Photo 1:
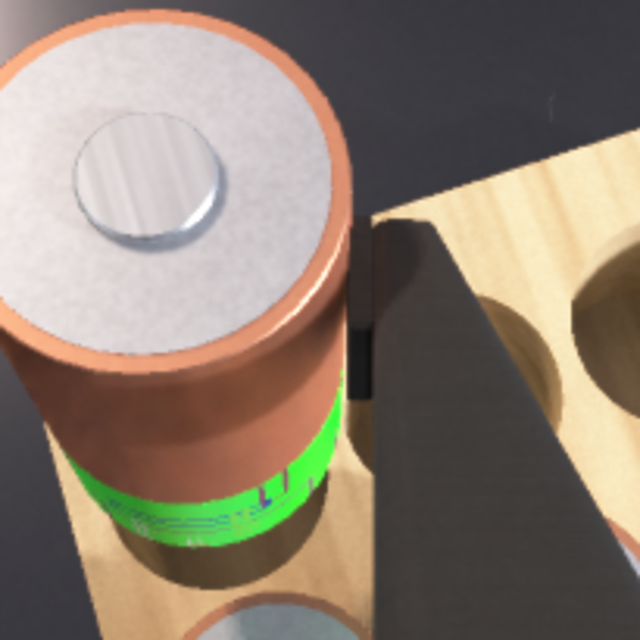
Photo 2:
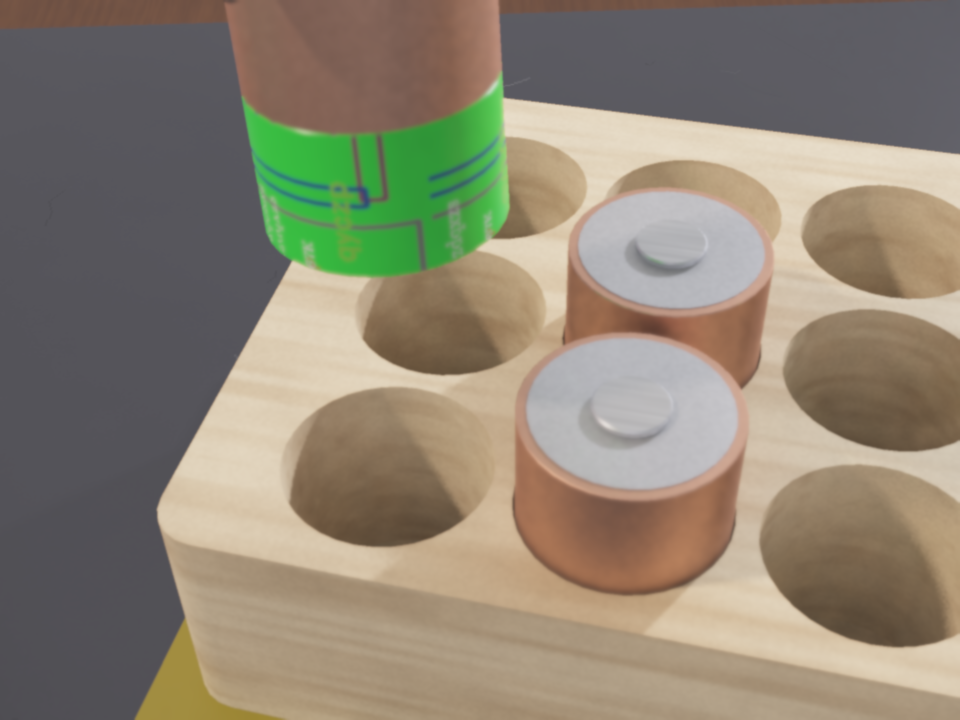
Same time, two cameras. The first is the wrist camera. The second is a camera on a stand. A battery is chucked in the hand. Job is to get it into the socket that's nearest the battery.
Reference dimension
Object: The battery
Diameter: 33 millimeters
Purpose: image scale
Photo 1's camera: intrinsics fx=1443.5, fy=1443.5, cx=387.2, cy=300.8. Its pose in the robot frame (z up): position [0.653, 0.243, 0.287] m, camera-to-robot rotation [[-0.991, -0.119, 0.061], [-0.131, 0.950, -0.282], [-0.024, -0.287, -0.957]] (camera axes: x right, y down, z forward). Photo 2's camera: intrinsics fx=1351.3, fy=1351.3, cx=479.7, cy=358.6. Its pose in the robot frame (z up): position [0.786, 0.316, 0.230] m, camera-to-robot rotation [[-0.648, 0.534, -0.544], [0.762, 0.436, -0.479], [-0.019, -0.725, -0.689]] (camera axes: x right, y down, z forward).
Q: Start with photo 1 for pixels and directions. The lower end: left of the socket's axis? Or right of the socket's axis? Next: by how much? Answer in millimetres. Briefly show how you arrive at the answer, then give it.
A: Lower end at (203, 411), socket at (216, 475)
Gap along the axis ≈ 46.2 mm
Pushed straight in, it lands at (248, 477)
Its miss has a component of 32.1 px right
Scale that way ≈ 6.64 px/mm
Offset = 32.1 / 6.64 = 4.8 mm
Final answer: Right, 4.8 mm
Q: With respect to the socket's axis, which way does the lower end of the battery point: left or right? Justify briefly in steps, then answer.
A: Lower end at (203, 411)
50 mm back along its center line: (160, 237)
If it were straight, that would be at (118, 287)
The difference has a component of 39.3 px right
At about 11.46 px/mm, that's 39.3 / 11.46 = 3.4 mm
Its tail end leans asin(3.4 / 50) = 4° that way, so its lower end points left
Final answer: Left
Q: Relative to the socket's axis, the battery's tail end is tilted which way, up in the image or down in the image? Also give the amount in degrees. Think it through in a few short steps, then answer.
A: Lower end at (203, 411)
50 mm back along its center line: (160, 237)
If it were straight, that would be at (118, 287)
The difference has a component of 50.5 px up in the image
At about 10.94 px/mm, that's 50.5 / 10.94 = 4.6 mm
Its tail end leans asin(4.6 / 50) = 5° that way, so its lower end points down in the image
Final answer: Up, 5°
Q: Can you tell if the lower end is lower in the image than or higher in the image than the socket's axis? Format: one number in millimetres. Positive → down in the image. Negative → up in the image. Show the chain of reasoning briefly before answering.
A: Lower end at (203, 411), socket at (216, 475)
Gap along the axis ≈ 46.2 mm
Pushed straight in, it lands at (248, 477)
Its miss has a component of 1.5 px down in the image
Scale that way ≈ 6.61 px/mm
Offset = 1.5 / 6.61 = 0.2 mm
Final answer: +0.2
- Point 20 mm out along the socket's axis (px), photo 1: (196, 450)
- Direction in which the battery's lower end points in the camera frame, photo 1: [-0.04, 0.37, 0.93]
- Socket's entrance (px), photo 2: (387, 462)
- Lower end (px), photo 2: (387, 211)
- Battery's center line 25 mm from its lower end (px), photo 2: (367, 38)
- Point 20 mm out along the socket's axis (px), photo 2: (378, 370)
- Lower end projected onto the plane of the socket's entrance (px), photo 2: (406, 443)
